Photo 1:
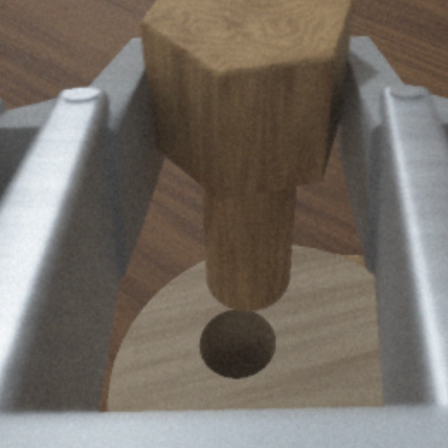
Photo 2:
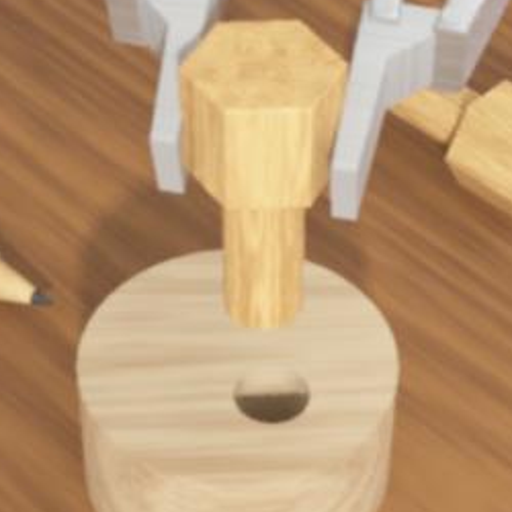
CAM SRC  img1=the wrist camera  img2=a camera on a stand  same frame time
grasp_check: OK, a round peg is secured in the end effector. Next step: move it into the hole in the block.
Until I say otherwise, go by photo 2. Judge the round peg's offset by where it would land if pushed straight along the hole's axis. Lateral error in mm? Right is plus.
-2.5 mm
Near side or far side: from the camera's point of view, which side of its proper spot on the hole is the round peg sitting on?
Far side
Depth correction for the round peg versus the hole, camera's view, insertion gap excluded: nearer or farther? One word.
nearer
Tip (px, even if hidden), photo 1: (248,279)
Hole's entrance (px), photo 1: (237,342)
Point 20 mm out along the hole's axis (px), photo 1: (236,294)
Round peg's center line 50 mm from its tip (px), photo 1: (250,113)
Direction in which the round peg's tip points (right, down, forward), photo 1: [-0.04, 0.78, 0.63]
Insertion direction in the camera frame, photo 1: [-0.03, 0.79, 0.62]
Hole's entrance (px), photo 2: (271,394)
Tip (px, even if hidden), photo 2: (263,307)
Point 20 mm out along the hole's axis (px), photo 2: (273,339)
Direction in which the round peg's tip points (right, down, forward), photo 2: [-0.08, 0.70, 0.71]
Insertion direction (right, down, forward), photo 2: [-0.10, 0.69, 0.72]
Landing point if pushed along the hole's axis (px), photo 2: (261,386)
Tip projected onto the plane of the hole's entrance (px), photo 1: (249,349)
